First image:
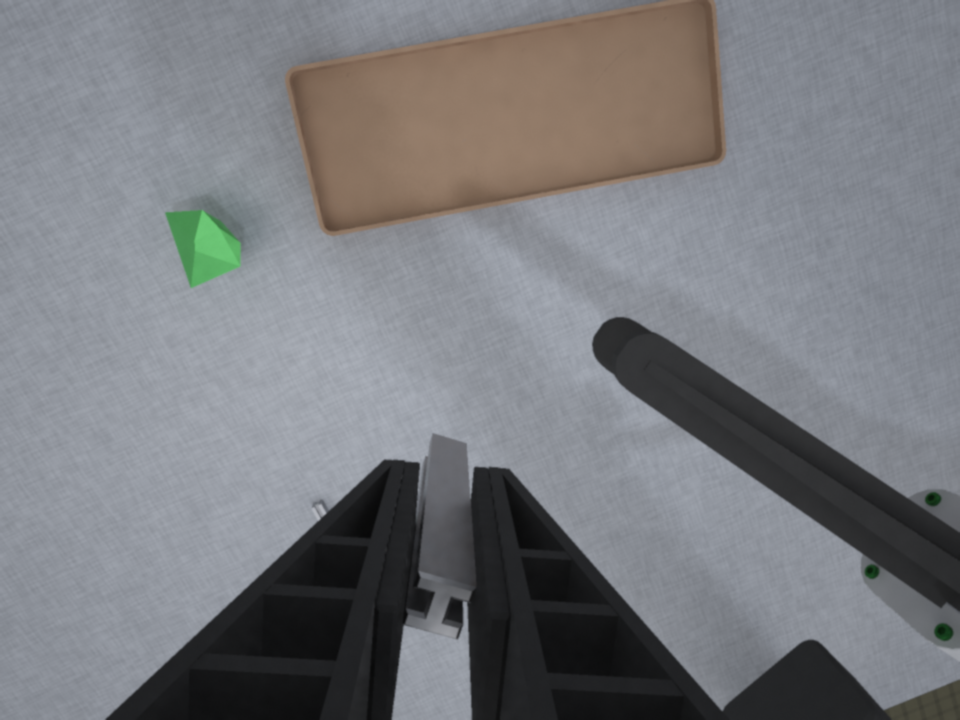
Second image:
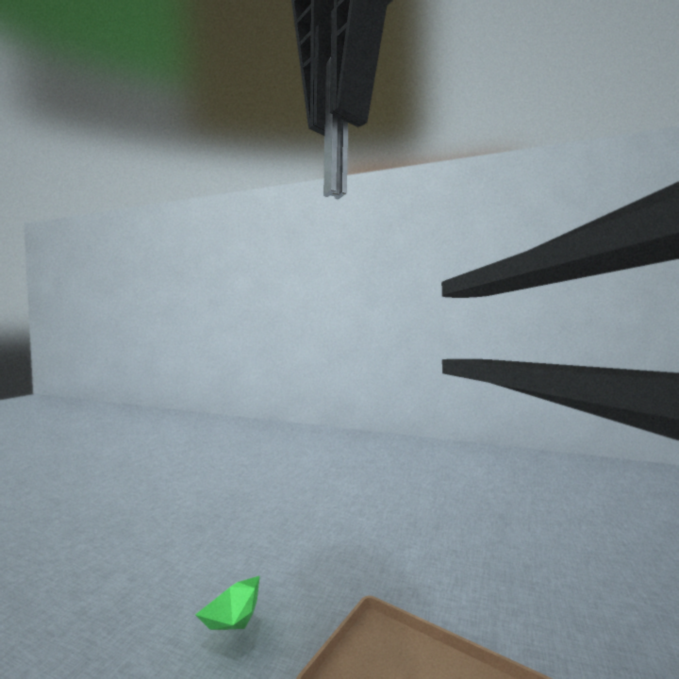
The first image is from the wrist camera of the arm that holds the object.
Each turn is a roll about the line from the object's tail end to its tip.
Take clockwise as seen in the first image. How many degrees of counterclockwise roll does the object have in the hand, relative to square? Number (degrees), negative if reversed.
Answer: -13
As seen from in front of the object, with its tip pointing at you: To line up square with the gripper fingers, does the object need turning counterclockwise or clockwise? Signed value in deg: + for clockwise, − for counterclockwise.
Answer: 13
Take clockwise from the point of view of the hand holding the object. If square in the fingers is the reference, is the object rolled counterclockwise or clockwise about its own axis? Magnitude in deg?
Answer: Clockwise, 13°
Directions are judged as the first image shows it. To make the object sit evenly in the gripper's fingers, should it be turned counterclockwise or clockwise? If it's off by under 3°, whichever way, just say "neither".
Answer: Counterclockwise
